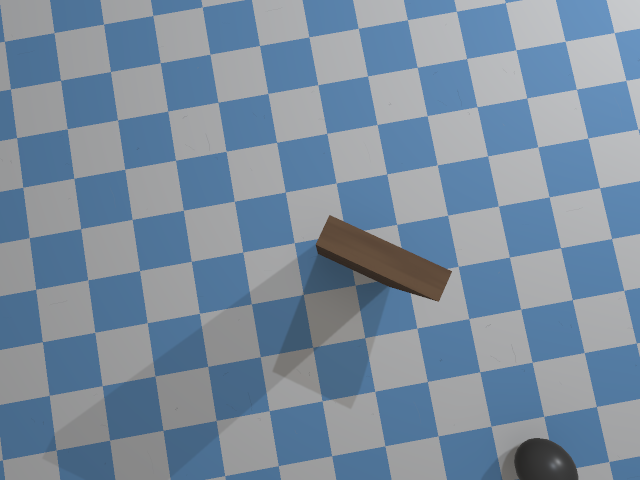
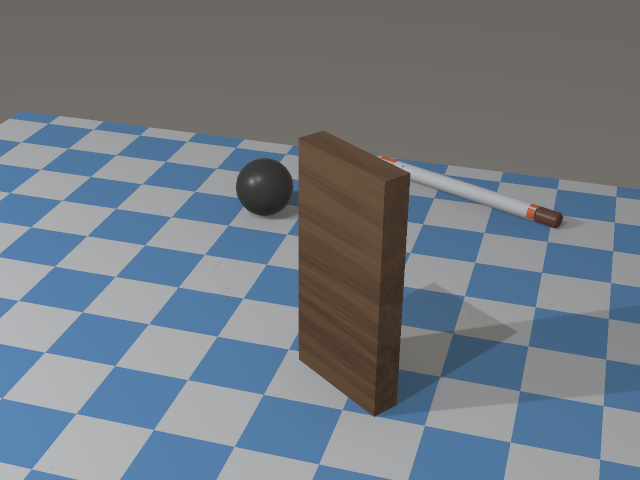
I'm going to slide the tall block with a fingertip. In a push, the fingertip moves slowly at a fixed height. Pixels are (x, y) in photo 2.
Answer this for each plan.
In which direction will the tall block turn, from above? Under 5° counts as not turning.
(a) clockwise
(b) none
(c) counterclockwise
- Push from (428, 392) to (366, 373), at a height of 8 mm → a
